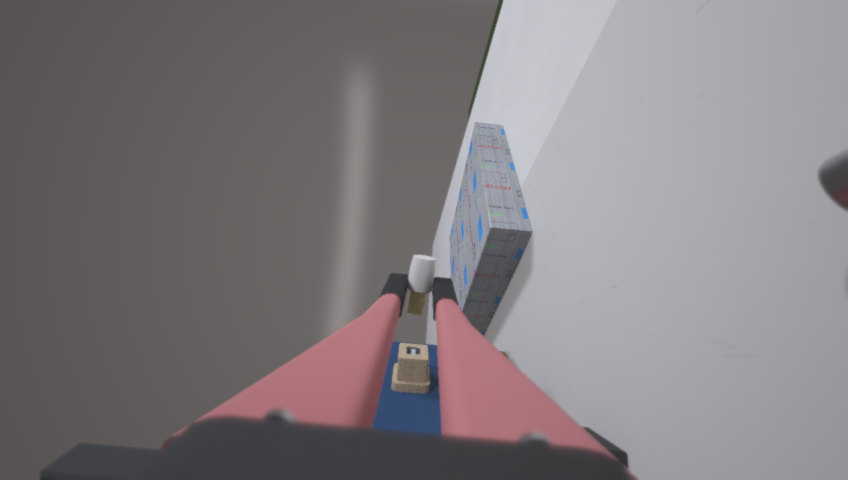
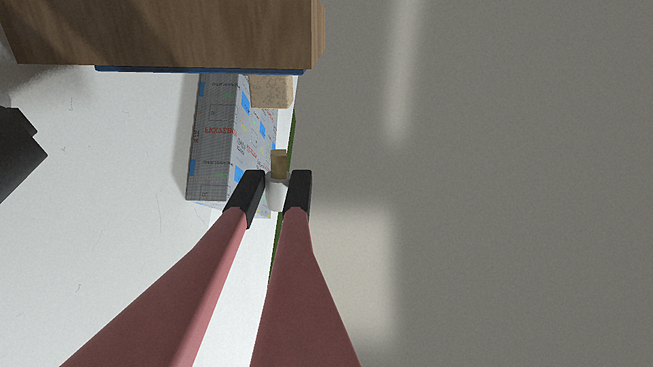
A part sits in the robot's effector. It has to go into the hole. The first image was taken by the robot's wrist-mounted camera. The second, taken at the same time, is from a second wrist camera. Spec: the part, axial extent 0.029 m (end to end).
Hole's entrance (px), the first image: (413, 350)
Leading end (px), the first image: (415, 312)
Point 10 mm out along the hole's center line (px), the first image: (415, 332)
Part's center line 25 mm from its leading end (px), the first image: (423, 265)
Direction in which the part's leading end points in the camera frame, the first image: [-0.16, 0.98, 0.11]
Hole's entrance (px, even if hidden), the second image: (273, 104)
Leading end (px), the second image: (278, 152)
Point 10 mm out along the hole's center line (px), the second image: (274, 127)
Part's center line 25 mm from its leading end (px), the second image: (278, 198)
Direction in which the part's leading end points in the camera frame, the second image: [0.08, -0.88, -0.48]
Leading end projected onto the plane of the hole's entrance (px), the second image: (275, 105)
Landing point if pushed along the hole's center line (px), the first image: (411, 351)
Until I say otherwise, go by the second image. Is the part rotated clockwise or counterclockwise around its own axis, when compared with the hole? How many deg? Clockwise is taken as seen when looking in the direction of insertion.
Clockwise, 11 degrees
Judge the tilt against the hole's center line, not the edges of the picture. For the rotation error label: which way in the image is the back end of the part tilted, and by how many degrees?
Left, 3°
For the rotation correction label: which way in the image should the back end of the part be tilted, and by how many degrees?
Right, 3°
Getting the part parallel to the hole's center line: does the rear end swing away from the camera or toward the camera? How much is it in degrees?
Toward, 2 degrees
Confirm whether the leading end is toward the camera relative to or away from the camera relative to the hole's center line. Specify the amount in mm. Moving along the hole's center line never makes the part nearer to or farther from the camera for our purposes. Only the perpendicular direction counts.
Toward, 0.9 mm
